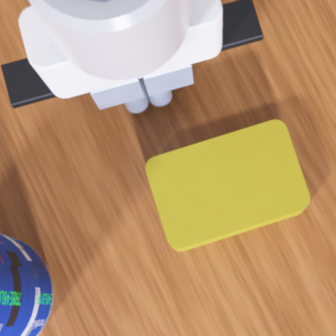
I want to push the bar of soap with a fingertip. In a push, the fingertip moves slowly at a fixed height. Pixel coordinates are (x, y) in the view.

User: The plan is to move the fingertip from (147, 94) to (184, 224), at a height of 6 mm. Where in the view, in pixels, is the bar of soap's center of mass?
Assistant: (227, 186)

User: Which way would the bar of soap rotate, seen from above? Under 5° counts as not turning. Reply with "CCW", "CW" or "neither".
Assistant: CCW
